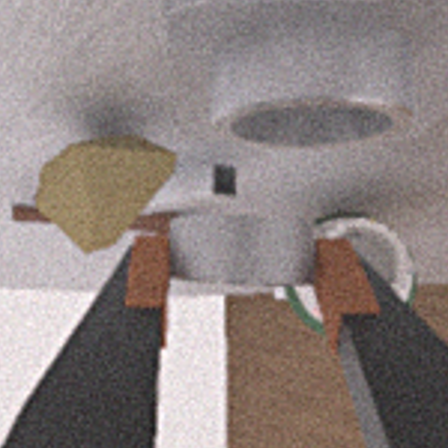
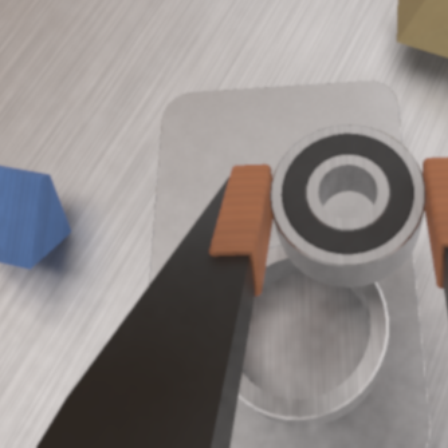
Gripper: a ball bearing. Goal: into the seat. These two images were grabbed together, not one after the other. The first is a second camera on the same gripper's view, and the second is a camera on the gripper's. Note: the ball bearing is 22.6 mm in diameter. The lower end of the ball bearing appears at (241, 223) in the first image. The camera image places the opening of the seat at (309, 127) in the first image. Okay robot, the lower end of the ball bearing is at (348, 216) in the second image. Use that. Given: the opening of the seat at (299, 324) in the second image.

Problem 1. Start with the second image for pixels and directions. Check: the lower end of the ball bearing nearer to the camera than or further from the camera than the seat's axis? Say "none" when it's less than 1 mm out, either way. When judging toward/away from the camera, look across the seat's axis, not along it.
further
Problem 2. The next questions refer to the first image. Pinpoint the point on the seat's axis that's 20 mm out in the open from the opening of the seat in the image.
(313, 267)
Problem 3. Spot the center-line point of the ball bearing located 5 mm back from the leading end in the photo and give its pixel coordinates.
(241, 254)
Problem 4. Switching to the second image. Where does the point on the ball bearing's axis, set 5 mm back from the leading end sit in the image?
(348, 203)
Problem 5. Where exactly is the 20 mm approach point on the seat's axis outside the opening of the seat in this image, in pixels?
(285, 292)
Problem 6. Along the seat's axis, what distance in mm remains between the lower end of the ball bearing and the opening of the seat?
12.2 mm
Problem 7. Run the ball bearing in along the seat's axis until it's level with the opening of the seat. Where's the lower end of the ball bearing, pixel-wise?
(351, 242)
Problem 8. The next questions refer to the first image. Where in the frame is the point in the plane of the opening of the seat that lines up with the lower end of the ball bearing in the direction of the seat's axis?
(241, 148)
